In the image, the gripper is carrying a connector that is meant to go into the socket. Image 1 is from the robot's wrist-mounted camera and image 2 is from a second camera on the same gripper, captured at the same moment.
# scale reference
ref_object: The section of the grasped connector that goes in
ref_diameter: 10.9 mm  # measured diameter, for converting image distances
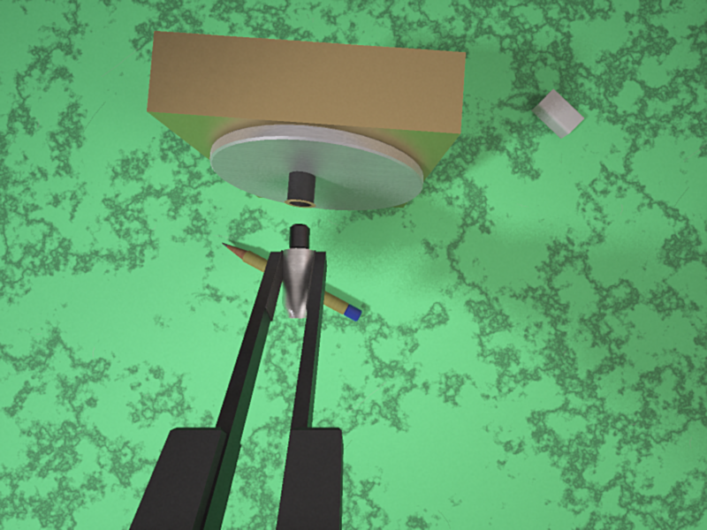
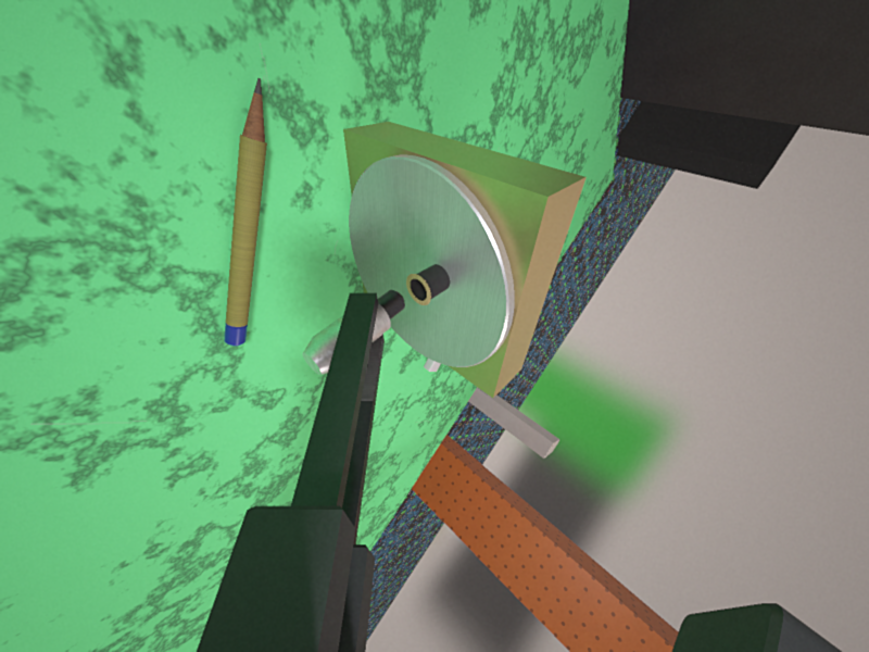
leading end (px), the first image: x=299, y=225
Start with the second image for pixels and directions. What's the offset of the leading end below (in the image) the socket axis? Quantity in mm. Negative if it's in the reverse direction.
-1.3
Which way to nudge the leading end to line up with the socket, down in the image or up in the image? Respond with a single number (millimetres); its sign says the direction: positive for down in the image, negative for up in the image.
1.3
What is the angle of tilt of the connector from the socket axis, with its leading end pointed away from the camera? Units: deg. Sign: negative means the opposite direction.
0
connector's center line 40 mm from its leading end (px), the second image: x=330, y=350
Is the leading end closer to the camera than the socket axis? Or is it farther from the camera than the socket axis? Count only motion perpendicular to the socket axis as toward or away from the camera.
farther
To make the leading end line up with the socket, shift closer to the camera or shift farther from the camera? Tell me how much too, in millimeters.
closer, 1.5 mm
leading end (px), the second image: x=398, y=298
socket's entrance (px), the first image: x=300, y=204
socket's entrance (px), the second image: x=418, y=289
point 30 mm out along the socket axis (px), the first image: x=295, y=260
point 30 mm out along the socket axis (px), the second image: x=368, y=318
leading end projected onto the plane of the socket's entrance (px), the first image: x=301, y=204
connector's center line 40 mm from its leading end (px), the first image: x=298, y=300
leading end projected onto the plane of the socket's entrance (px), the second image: x=415, y=288
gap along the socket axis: 11.0 mm
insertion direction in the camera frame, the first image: [0.07, -1.00, 0.02]
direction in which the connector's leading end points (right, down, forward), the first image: [0.00, -0.99, 0.10]
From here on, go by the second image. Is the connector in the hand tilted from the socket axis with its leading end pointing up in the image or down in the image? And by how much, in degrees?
up, 6°
